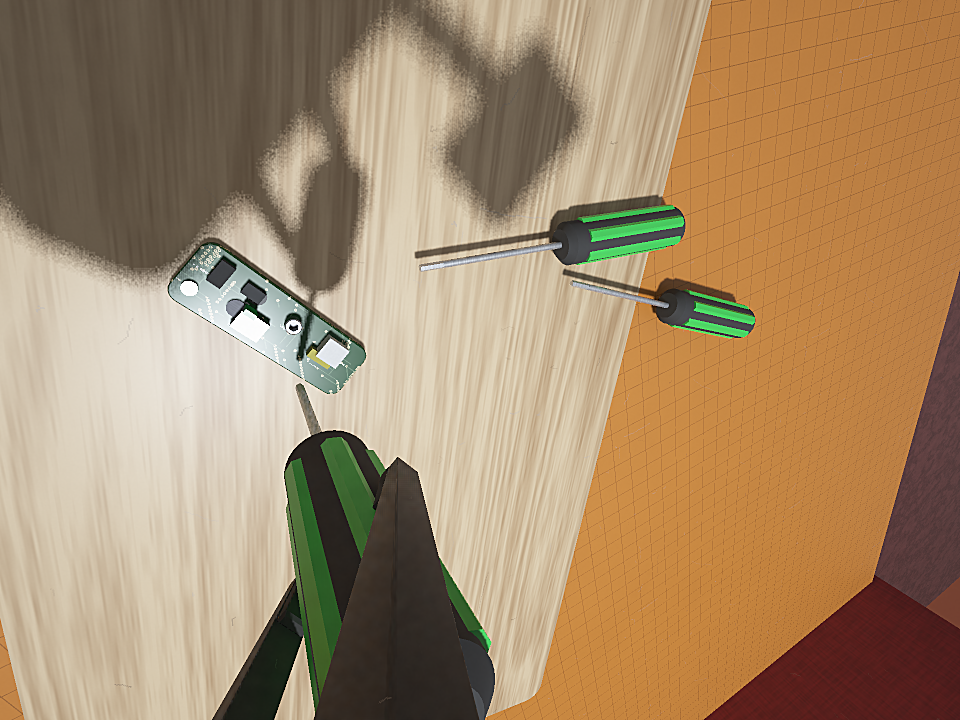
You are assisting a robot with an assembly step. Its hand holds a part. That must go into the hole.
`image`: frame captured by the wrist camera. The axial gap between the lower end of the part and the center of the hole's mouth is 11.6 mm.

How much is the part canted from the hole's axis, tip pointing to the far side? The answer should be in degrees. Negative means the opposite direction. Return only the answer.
6.3

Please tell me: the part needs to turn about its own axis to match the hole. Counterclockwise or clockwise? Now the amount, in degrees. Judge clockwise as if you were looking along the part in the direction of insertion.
Unclear from this view: somewhere between 6.0° clockwise and 24.0° counterclockwise. I'd look again from closer, or from another side.

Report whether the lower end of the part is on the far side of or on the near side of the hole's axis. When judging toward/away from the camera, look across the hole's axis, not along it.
far side

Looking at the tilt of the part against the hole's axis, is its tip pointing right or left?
left
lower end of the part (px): (299, 386)
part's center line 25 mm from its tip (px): (307, 408)
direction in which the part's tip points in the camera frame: [-0.45, -0.22, 0.87]
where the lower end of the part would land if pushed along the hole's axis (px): (296, 375)
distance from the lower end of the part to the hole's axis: 19.9 mm
